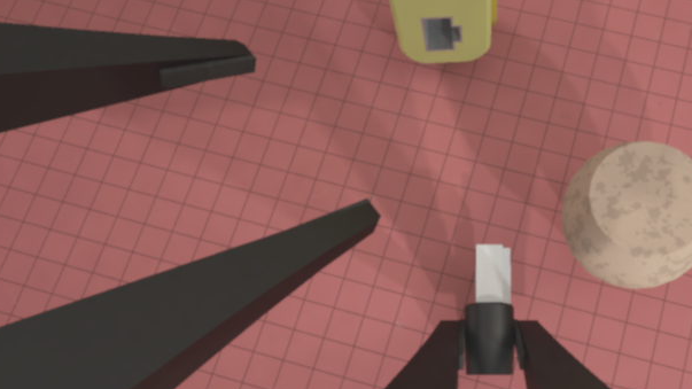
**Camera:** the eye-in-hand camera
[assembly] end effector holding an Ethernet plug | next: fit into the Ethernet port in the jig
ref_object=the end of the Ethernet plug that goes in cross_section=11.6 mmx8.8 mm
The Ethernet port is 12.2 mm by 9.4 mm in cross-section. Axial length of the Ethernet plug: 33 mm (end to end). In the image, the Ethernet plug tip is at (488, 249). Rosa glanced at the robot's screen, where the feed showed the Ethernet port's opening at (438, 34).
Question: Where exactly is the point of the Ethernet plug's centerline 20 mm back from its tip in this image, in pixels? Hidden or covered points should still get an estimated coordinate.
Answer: (489, 325)
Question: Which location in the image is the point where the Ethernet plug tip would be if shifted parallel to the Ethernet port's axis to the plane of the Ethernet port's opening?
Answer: (480, 51)
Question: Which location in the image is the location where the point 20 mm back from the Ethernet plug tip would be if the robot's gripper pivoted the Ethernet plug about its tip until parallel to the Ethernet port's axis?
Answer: (491, 325)
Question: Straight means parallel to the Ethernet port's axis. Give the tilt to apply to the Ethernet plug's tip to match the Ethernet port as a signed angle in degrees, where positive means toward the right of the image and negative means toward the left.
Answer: -1.9°
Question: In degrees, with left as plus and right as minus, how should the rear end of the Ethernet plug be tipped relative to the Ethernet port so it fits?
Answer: -1.9°
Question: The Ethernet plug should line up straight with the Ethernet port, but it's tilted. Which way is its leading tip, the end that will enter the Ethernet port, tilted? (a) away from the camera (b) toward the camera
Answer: b
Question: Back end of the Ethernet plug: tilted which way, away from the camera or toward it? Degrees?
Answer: Away from the camera, 2.8°
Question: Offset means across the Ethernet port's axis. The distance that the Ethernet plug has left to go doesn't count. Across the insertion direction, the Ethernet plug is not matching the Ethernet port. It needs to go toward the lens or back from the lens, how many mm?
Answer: Toward the lens, 8 mm.
